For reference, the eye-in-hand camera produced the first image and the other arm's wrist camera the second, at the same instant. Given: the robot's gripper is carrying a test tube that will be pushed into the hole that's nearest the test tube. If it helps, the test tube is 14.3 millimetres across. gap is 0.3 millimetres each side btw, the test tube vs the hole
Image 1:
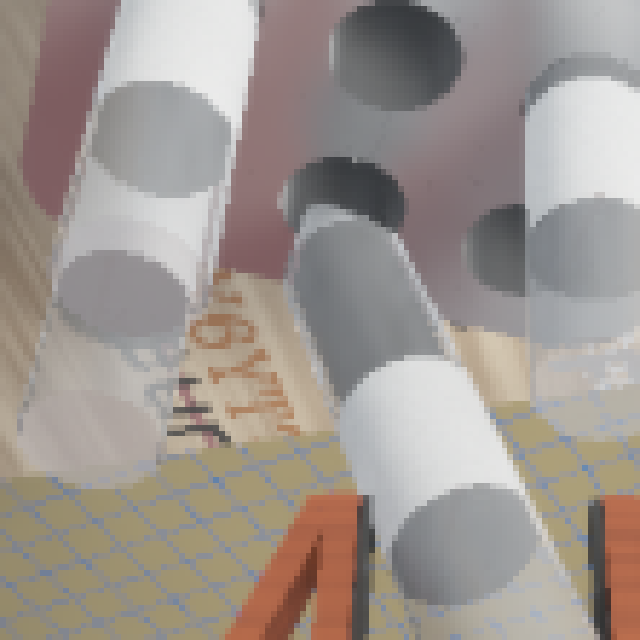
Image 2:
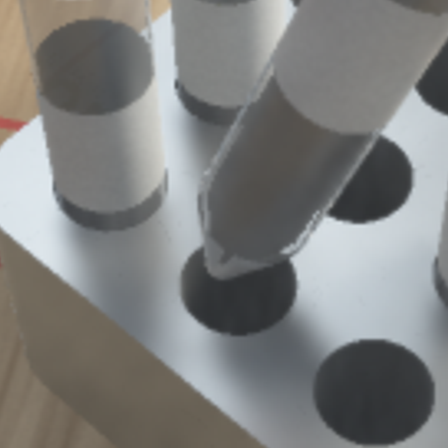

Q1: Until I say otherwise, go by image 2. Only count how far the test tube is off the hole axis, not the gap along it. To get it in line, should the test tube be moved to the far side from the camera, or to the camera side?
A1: To the camera side, 1.3 mm.
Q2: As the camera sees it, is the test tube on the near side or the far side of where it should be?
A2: the far side
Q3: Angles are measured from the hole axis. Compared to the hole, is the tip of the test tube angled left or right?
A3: Left.
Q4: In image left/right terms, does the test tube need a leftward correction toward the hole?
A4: No
